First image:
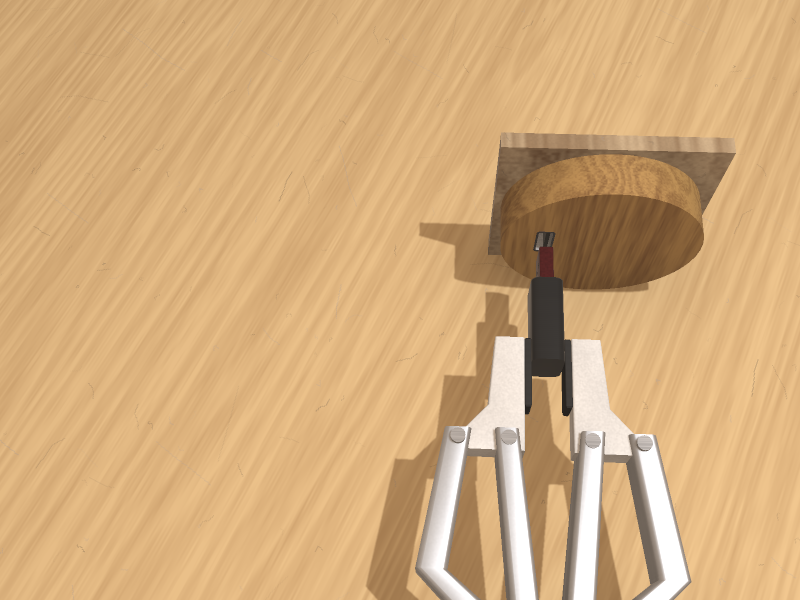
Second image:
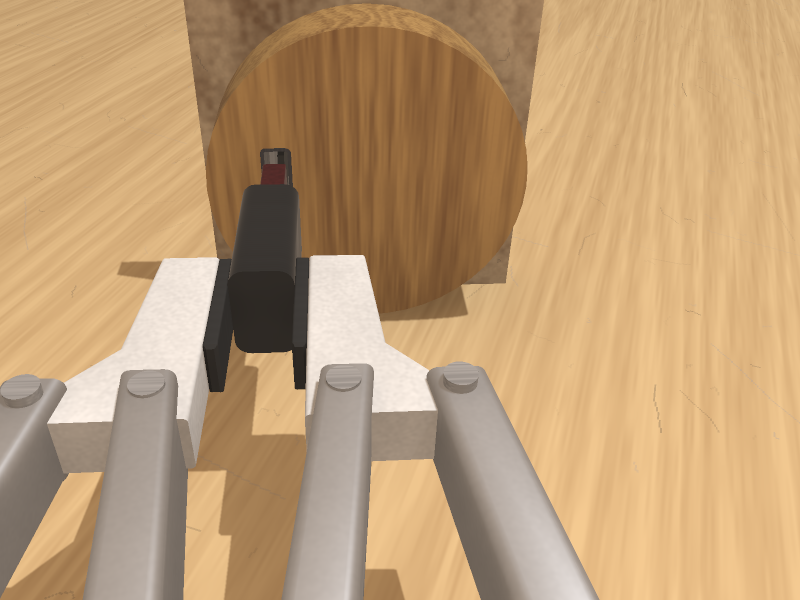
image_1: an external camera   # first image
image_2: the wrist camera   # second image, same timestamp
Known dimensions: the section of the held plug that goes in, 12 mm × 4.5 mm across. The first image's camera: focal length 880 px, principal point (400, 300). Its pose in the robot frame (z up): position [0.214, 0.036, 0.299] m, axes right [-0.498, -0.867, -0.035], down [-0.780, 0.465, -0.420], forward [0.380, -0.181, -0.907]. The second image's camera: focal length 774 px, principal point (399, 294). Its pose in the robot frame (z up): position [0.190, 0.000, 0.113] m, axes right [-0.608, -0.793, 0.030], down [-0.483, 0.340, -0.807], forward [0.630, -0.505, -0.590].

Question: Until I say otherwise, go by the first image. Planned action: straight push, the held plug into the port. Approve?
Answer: Yes. It's lined up and straight, so slide it straight in.
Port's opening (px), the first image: (544, 241)
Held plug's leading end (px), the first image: (544, 254)
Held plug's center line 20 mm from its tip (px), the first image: (545, 309)
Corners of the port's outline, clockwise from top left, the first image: (539, 232), (553, 233), (549, 250), (535, 250)
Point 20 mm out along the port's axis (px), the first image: (544, 295)
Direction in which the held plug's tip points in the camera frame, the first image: [0.05, -0.91, 0.42]
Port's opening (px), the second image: (277, 178)
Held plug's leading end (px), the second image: (276, 190)
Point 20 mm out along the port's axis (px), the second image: (272, 229)
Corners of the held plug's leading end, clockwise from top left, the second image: (262, 163), (285, 163), (289, 216), (267, 216)
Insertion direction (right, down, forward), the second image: [-0.08, -0.59, 0.80]
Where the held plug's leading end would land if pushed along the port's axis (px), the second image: (277, 179)
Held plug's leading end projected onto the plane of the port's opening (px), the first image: (544, 241)
